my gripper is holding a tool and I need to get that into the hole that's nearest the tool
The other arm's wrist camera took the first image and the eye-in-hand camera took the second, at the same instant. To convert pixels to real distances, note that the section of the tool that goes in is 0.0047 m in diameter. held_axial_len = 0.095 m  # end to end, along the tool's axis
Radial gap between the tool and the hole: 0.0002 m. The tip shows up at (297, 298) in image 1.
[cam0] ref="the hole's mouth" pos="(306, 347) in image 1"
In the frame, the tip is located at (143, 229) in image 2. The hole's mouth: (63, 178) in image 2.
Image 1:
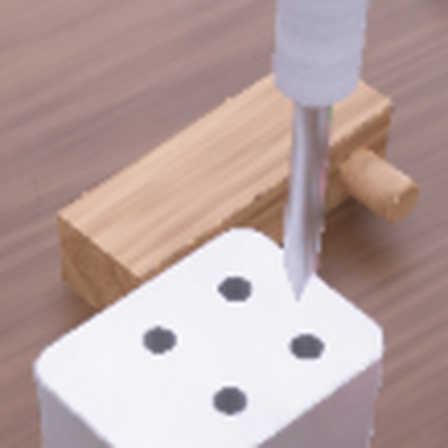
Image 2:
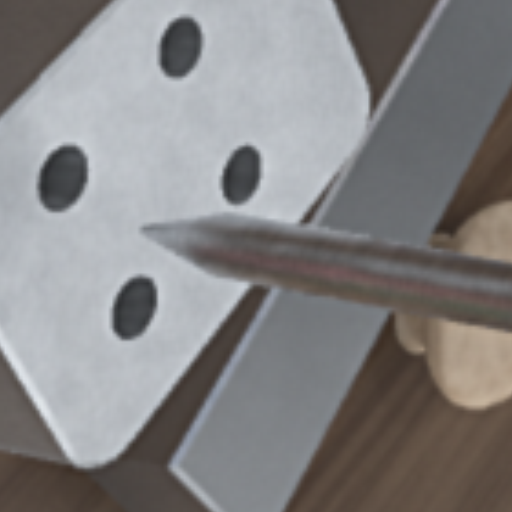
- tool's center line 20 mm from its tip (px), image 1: (306, 188)
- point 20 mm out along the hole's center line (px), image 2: (290, 214)
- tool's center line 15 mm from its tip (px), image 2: (314, 261)
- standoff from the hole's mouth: 6 mm
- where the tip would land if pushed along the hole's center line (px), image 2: (73, 217)
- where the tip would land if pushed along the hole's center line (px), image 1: (294, 330)
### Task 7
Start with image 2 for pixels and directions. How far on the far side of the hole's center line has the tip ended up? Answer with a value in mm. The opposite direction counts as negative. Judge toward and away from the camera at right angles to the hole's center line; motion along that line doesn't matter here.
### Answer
2
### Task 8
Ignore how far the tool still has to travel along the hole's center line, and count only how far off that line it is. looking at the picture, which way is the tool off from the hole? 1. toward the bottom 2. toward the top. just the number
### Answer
1
